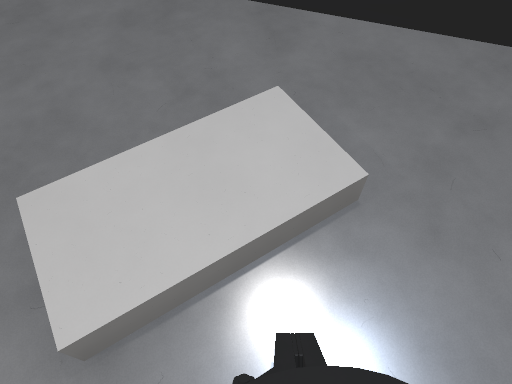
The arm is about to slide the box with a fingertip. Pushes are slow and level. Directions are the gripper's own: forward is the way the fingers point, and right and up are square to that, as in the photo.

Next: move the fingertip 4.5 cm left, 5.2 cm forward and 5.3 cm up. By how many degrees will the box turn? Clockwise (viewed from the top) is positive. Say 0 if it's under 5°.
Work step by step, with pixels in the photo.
The push goes from [294, 344] to [209, 208].
In the photo, it goes mostly up.
The center of mass is at [198, 198]. Projected to the push's height, it's at [196, 190].
The push's line passes through the center of mass.
Pushing up, through the center of mass, slides it with almost no turn.
Answer: 0
